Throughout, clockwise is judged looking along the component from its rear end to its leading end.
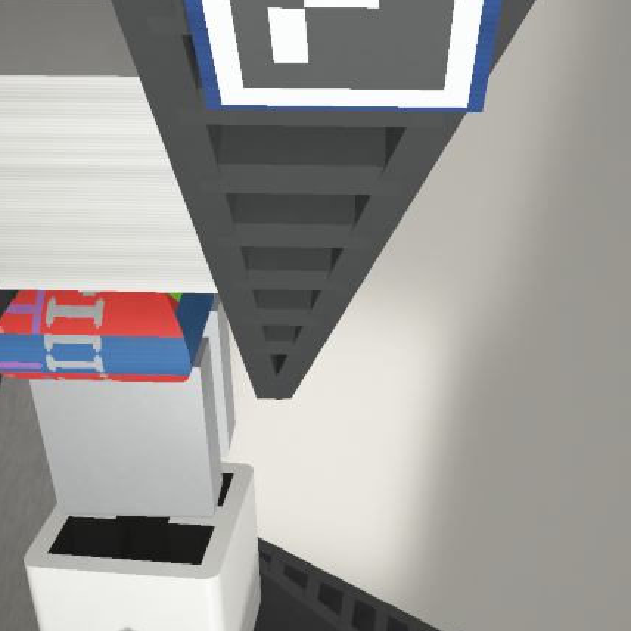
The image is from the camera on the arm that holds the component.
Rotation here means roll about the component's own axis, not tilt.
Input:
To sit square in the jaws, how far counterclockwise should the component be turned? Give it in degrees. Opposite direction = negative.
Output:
0
